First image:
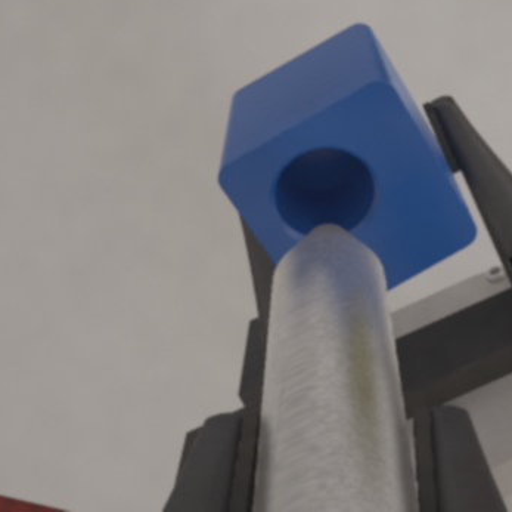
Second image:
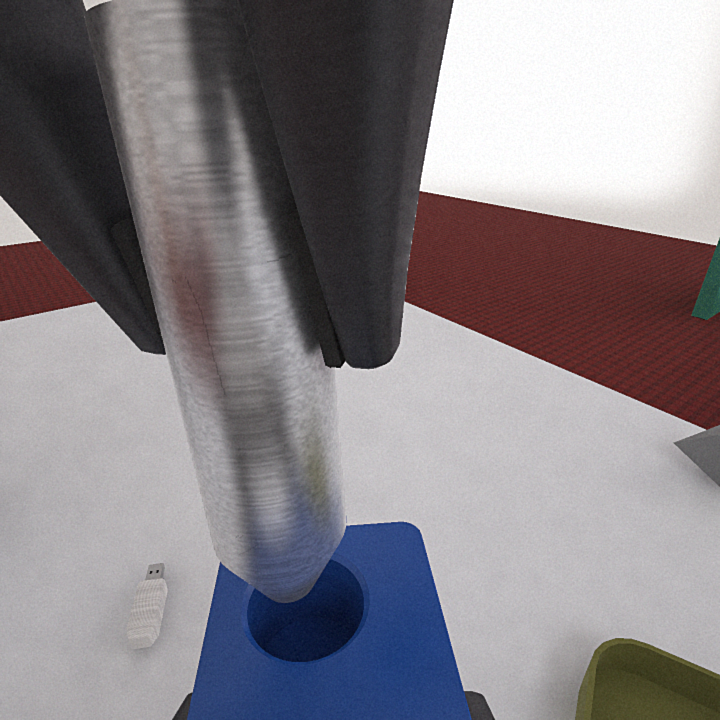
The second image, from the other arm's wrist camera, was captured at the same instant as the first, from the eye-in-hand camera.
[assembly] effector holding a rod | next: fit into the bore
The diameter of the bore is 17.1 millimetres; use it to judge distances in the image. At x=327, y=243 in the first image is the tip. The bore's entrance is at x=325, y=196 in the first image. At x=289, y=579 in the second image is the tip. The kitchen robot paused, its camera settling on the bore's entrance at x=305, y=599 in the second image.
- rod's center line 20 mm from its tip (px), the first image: x=330, y=336
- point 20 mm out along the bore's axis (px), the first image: x=333, y=273
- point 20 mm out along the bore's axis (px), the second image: x=297, y=494
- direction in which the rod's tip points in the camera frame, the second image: [0.04, 0.90, 0.43]
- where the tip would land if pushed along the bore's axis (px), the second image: x=293, y=619
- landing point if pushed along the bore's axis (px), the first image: x=325, y=214

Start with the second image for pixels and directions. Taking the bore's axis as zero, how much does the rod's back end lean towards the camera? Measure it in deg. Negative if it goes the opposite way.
-1

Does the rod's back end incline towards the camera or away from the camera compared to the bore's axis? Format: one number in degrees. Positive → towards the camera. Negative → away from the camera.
-1

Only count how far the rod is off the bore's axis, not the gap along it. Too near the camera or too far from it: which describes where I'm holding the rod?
Too near the camera.

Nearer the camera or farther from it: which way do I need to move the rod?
Farther from it.

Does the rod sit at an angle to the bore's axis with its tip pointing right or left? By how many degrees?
2° right

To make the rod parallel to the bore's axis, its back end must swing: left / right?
right
